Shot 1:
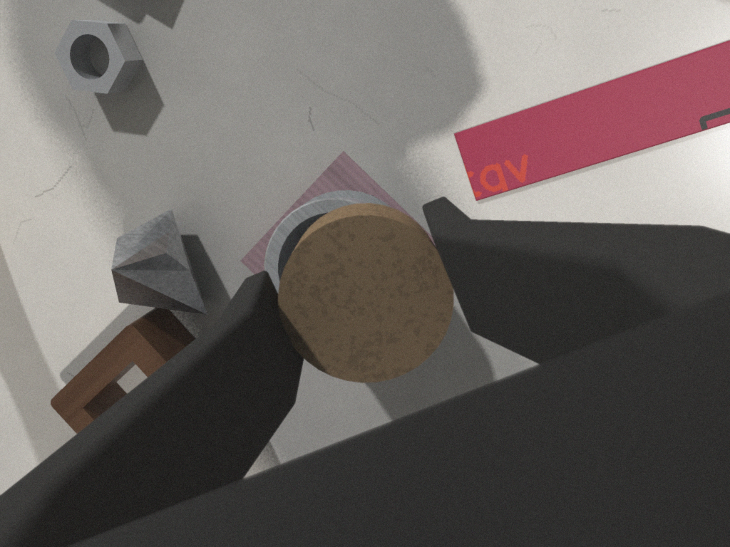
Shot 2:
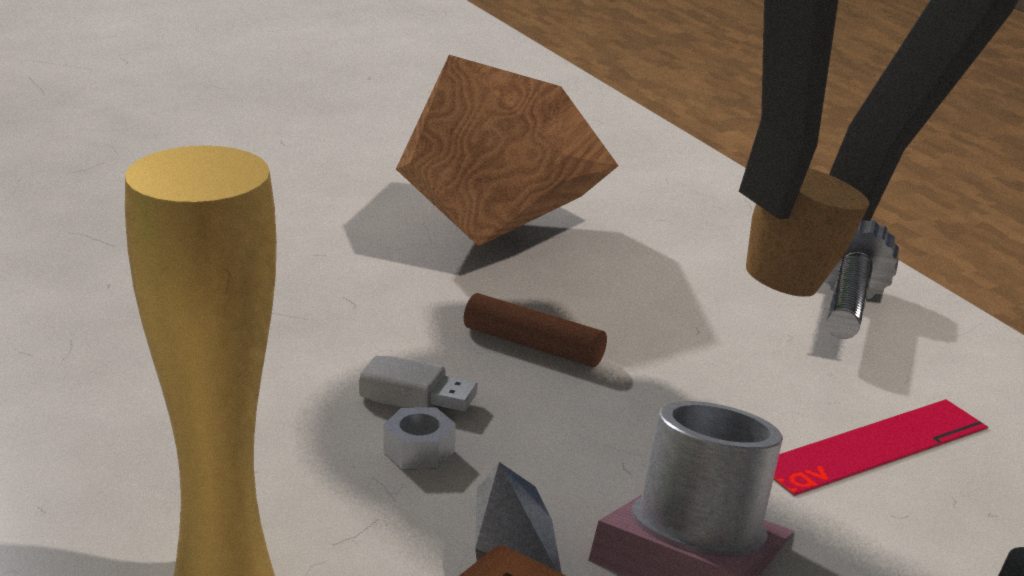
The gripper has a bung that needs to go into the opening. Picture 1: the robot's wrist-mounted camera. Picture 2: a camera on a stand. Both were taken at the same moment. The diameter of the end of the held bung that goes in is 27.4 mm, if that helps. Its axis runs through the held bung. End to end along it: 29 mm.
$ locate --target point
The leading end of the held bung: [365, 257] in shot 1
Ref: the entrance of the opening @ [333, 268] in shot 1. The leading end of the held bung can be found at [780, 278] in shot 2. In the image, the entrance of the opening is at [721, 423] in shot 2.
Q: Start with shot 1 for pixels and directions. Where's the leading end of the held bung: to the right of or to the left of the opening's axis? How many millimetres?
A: 11.1 mm right
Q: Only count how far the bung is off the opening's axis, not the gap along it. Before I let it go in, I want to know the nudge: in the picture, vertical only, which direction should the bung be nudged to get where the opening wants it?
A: Down
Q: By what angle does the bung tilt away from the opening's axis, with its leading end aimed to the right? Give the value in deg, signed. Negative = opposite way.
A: -4
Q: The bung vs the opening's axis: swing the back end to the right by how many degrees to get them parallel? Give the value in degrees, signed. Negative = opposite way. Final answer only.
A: -4
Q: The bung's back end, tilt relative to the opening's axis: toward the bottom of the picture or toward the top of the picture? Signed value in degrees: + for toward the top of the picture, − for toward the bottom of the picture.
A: -10
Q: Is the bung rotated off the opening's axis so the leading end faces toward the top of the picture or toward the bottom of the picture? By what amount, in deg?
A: 10 deg up
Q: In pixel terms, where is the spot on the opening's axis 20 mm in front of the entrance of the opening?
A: [323, 276]
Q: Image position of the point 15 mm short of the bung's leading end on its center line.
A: [365, 278]
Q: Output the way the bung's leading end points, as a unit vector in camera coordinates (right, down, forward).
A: [0.00, -0.27, 0.96]
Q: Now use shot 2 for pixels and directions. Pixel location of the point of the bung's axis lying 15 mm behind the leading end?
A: [800, 230]
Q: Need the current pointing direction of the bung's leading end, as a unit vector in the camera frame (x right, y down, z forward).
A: [-0.28, 0.87, 0.39]
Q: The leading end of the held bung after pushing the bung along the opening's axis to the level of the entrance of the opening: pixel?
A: [749, 418]
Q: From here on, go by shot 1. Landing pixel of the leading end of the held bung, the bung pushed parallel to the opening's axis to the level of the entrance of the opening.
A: [378, 244]
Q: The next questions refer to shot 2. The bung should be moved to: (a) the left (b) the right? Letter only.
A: a
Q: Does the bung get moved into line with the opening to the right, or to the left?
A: left
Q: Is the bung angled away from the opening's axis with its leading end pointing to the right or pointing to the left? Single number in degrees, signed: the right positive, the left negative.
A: -8
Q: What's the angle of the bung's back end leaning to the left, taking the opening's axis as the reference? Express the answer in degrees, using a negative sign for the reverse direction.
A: -8
